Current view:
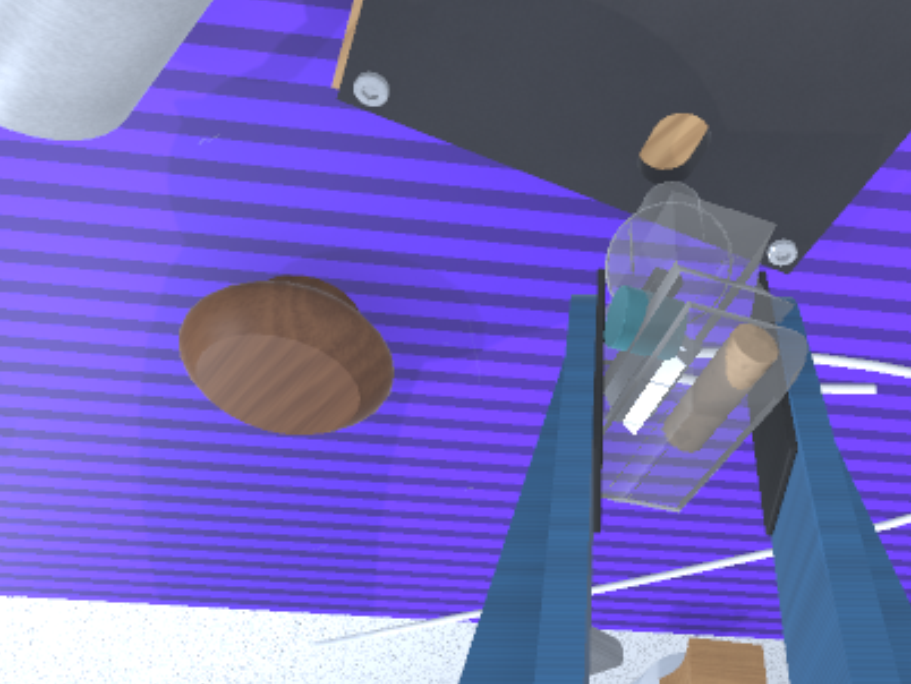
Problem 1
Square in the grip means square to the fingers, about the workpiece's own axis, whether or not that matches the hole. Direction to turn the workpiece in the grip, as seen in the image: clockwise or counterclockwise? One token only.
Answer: counterclockwise
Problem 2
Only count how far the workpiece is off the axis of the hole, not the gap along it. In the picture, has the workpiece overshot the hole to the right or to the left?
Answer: It has overshot to the left.
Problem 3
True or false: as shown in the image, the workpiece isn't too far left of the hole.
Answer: False
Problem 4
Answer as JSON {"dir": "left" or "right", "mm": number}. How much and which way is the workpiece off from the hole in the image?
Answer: {"dir": "left", "mm": 2.6}
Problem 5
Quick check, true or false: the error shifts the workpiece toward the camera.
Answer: True
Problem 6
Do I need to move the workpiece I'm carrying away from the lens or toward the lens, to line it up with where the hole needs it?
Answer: I need to move it away from the lens.
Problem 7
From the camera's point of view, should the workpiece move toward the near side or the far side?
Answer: Toward the far side.
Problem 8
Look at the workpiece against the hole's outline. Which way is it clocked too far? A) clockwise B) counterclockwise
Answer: B
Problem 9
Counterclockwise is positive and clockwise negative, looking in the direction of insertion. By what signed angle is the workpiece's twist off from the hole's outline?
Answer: +3.6°
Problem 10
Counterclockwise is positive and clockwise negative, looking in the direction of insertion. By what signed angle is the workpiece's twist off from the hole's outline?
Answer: +3.6°
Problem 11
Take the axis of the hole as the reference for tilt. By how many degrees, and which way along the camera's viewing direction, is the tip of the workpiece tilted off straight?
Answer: 2.0° toward the camera
